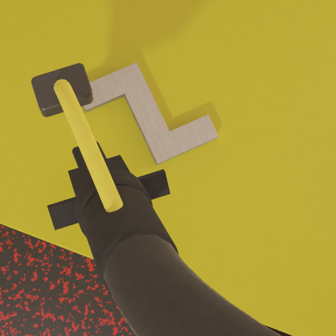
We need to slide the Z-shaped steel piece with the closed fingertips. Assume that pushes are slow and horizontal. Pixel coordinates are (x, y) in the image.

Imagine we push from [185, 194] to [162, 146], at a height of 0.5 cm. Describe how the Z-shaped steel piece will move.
It slides along with almost no turn.
